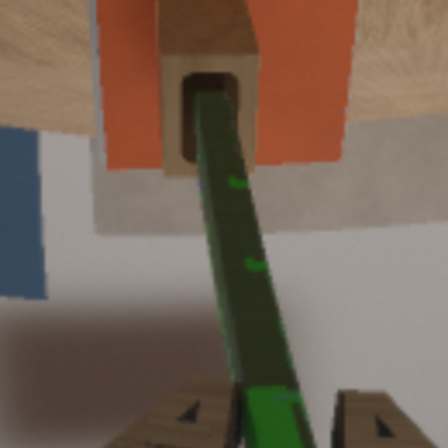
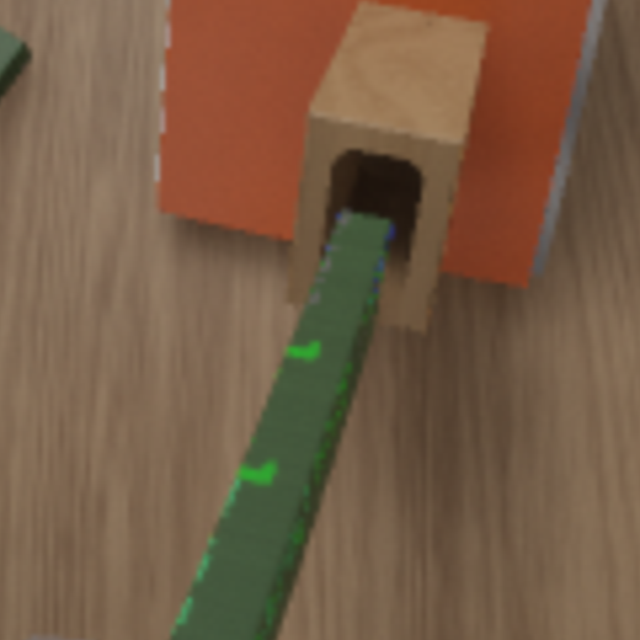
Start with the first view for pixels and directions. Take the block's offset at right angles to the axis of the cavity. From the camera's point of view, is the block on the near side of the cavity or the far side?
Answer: The near side.

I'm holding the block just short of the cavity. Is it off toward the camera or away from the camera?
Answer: It's off toward the camera.
